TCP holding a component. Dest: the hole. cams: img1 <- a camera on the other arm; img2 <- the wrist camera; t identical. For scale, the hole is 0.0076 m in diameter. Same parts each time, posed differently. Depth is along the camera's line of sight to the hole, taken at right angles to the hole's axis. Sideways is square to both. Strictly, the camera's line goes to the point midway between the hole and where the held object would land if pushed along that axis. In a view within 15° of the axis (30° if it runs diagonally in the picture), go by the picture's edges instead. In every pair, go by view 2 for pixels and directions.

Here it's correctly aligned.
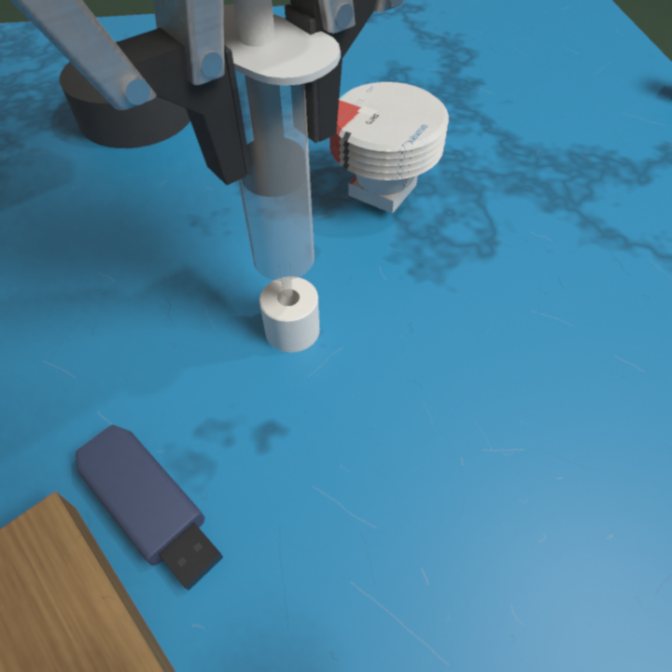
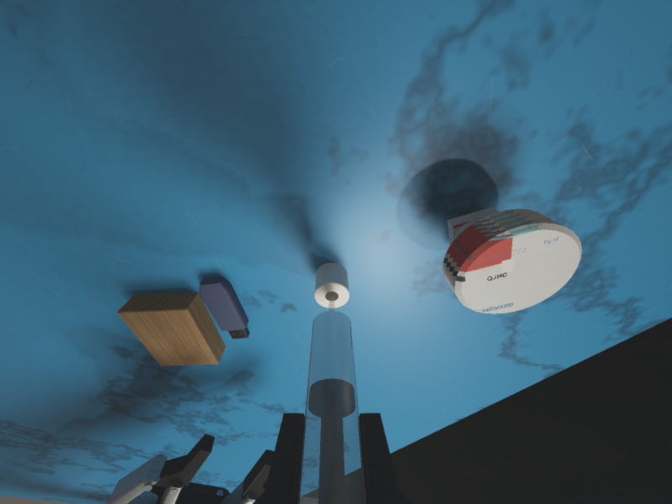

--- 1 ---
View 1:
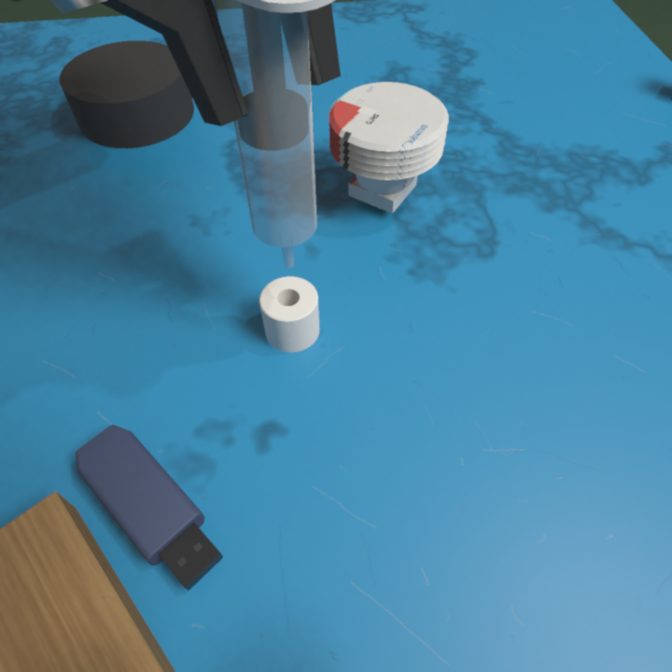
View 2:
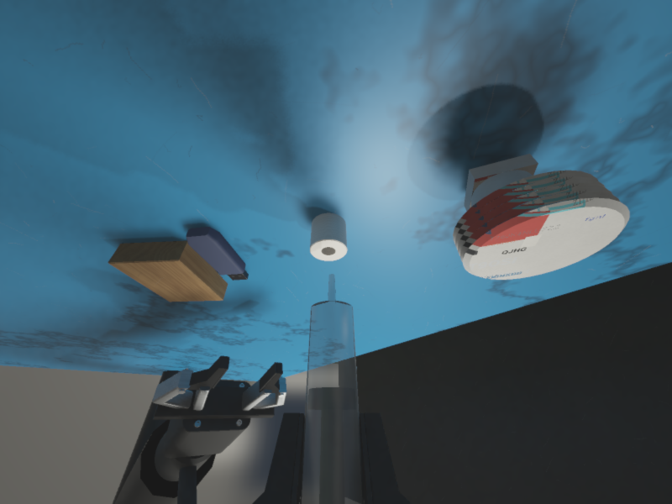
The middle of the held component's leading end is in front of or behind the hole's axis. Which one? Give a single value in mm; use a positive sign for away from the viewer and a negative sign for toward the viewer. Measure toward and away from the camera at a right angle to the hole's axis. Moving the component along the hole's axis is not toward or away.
-0.2
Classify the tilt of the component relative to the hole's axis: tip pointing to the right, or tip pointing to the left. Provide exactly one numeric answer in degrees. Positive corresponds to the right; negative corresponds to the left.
0
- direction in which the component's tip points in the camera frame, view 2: [0.00, -0.81, 0.59]
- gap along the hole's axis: 14.5 mm

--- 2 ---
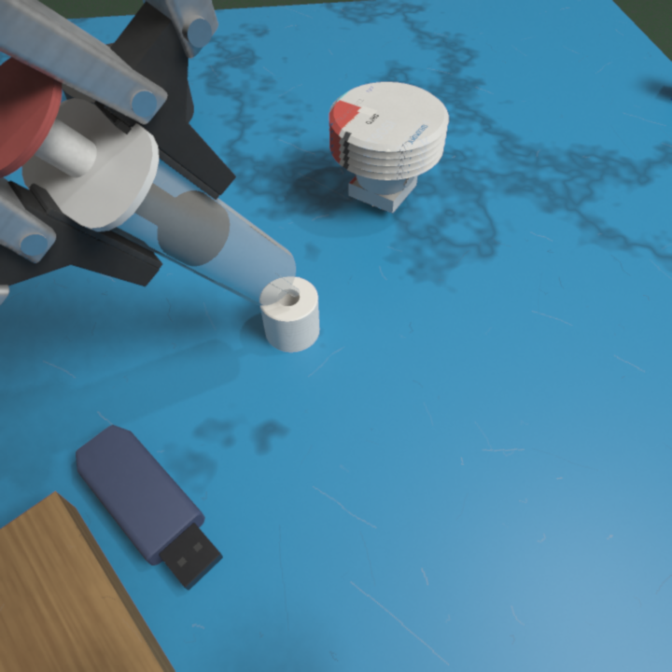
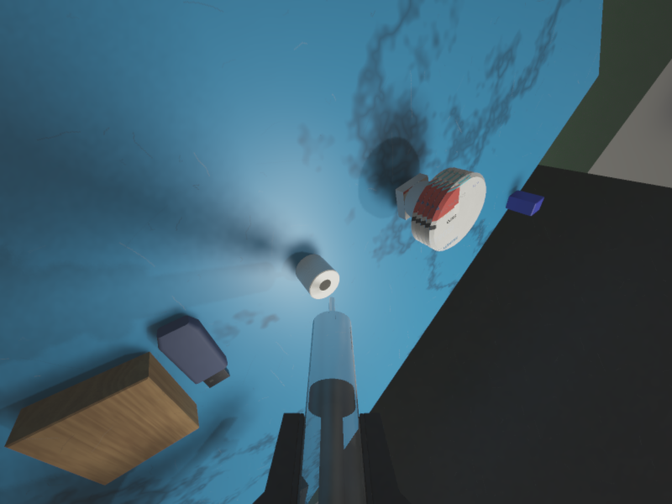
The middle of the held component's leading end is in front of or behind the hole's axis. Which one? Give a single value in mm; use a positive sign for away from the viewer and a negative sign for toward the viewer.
4.4
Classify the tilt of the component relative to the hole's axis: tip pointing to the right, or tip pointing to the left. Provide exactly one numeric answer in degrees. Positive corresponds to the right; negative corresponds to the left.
28
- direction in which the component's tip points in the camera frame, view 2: [0.00, -0.54, 0.84]
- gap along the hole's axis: 6.9 mm
